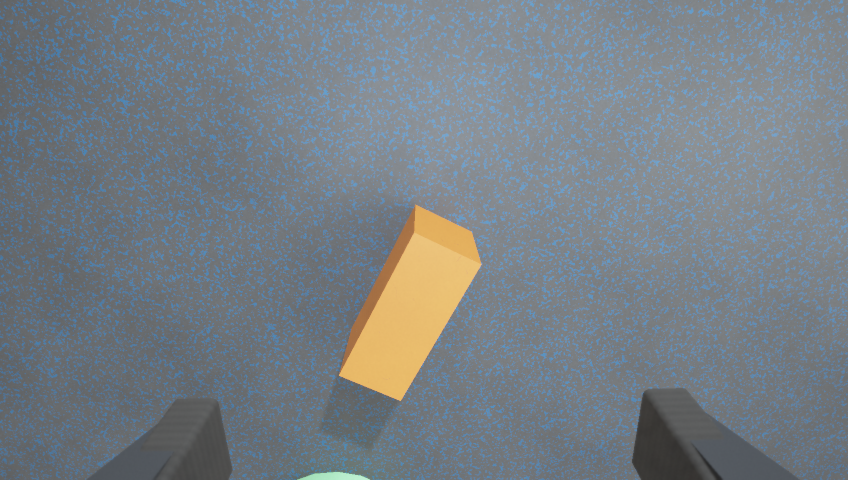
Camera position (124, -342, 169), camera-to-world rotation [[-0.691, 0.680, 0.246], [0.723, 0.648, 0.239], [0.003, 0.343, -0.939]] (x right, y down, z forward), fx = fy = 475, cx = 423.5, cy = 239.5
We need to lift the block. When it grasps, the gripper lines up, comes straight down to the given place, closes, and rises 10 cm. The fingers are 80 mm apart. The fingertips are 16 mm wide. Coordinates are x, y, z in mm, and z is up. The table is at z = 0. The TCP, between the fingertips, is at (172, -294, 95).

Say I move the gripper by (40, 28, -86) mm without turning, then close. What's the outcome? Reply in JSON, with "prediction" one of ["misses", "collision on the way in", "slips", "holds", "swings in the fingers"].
{"prediction": "slips"}

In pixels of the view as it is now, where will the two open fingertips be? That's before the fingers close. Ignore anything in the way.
(308, 375) and (507, 371)

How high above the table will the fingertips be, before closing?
8 mm
